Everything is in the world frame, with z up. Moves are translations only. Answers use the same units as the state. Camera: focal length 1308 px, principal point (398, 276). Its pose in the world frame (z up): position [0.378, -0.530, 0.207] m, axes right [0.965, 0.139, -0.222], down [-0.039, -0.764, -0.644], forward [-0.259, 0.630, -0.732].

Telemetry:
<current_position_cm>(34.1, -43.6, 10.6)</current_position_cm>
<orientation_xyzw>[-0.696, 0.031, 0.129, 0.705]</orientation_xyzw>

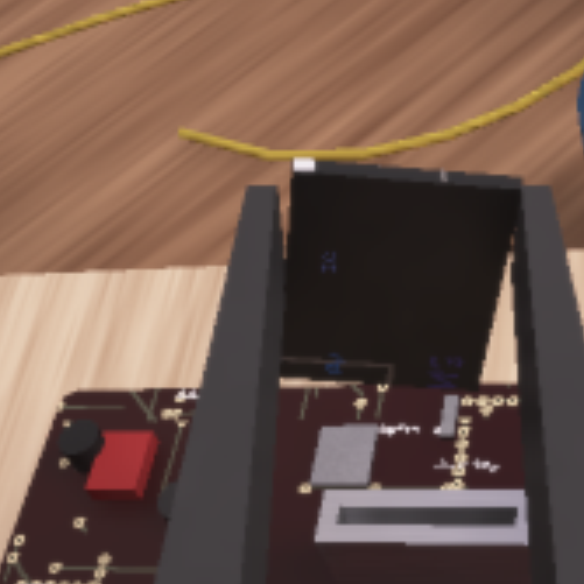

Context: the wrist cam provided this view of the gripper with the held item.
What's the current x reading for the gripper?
34.1
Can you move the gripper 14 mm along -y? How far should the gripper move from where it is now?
(0.0, -1.4, 0.0)
